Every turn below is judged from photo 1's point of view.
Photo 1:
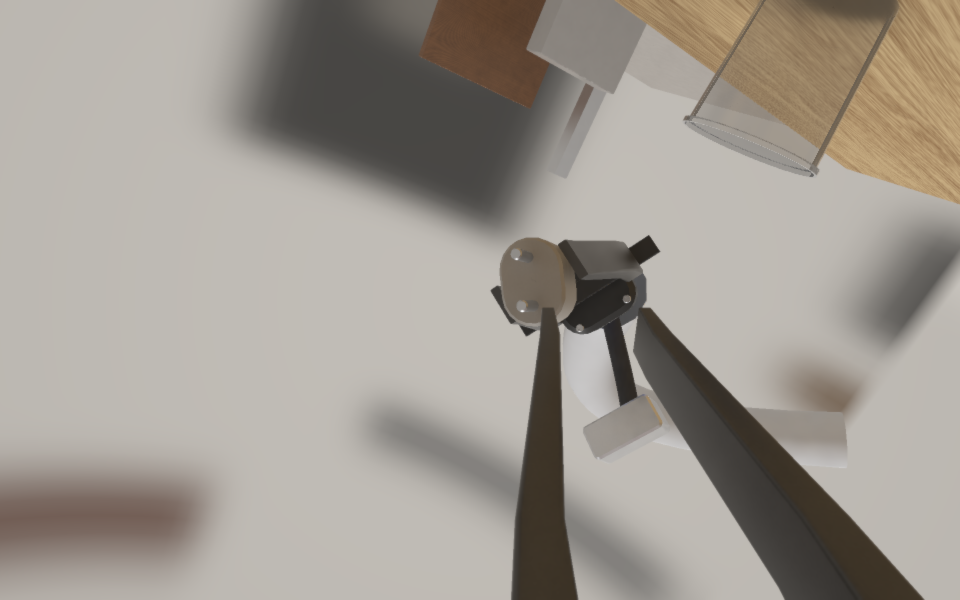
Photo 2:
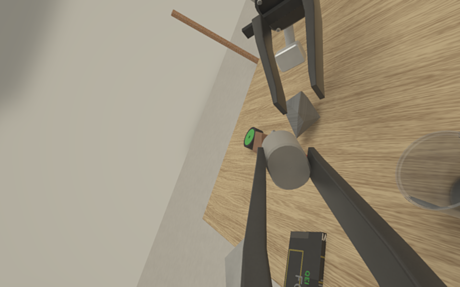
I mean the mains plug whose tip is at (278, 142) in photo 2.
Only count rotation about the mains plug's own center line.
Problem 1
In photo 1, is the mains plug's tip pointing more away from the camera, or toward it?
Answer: Toward

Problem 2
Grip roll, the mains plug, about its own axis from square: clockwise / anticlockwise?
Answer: Clockwise

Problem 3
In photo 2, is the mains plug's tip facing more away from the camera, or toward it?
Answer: Away
